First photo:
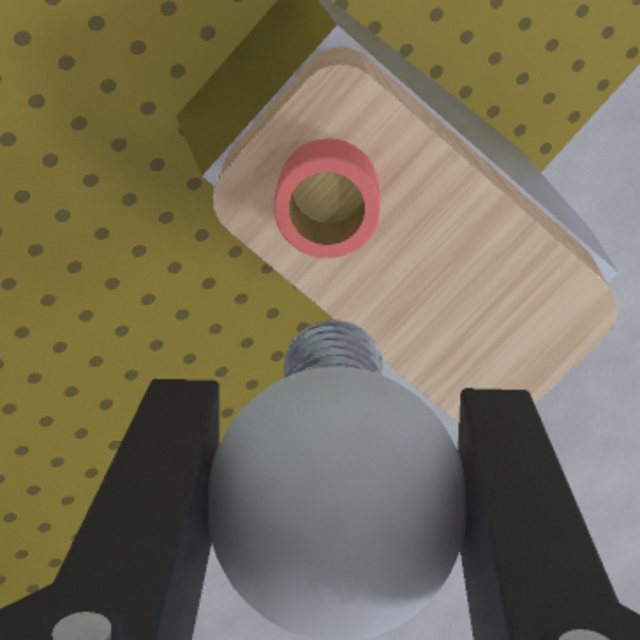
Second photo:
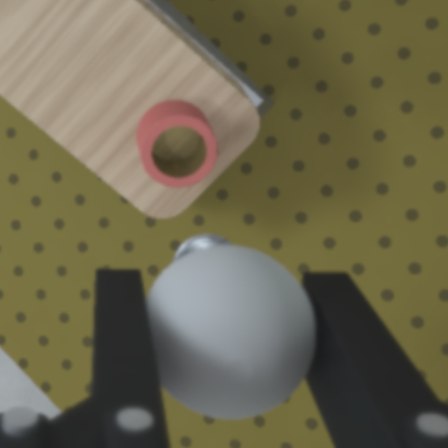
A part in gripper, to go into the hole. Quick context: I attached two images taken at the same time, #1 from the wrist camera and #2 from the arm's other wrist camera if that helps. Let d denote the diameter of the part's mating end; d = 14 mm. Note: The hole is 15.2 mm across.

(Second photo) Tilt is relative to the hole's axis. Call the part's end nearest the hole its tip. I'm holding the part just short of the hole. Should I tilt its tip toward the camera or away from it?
Toward the camera.

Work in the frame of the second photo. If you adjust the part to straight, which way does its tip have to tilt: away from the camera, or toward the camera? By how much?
Toward the camera, 5 degrees

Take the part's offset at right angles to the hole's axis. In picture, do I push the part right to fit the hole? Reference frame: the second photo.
Yes

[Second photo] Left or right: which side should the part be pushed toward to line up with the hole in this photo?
right

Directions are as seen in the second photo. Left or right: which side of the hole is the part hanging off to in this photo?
left

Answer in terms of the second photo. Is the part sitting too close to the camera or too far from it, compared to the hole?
Too close

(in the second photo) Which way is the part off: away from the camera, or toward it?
toward

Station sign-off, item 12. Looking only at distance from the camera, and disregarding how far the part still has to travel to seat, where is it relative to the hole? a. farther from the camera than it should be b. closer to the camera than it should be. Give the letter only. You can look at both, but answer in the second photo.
b
